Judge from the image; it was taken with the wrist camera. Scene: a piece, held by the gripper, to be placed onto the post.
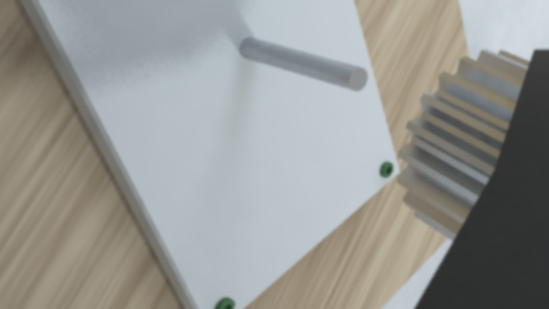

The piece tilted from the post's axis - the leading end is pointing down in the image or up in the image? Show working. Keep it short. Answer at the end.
Leading end at [471, 137]
10 mm back along its center line: [510, 157]
If it were straight, that would be at [515, 150]
The difference has a component of 8.0 px down in the image
At about 5.58 px/mm, that's 8.0 / 5.58 = 1.4 mm
Its back end leans asin(1.4 / 10) = 8° that way, so its leading end points up in the image
Answer: Up
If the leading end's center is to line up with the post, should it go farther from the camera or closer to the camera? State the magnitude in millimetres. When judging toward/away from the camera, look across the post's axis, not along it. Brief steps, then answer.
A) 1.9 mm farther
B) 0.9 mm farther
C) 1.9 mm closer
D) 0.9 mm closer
Leading end at [471, 137], post at [358, 79]
Gap along the axis ≈ 29.8 mm
Pushed straight on, it lands at [357, 102]
Its miss has a component of 6.4 px farther from the camera
Scale that way ≈ 3.45 px/mm
Offset = 6.4 / 3.45 = 1.9 mm
Answer: C
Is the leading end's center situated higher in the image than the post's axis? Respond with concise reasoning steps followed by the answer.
Leading end at [471, 137], post at [358, 79]
Gap along the axis ≈ 29.8 mm
Pushed straight on, it lands at [357, 102]
Its miss has a component of 22.4 px down in the image
Scale that way ≈ 4.87 px/mm
Offset = 22.4 / 4.87 = 4.6 mm
Answer: No
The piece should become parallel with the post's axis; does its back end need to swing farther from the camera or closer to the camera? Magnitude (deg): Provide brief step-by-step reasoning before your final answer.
If it were straight, the piece would be seen about 56° from end-on
It's seen about 52° from end-on
Its back end leans 56 - 52 = 4° closer to the camera, so its leading end points farther from the camera
Answer: Farther, 4°
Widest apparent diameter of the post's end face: 25 px
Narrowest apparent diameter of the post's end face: 18 px
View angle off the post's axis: 46°
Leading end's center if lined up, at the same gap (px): [473, 112]
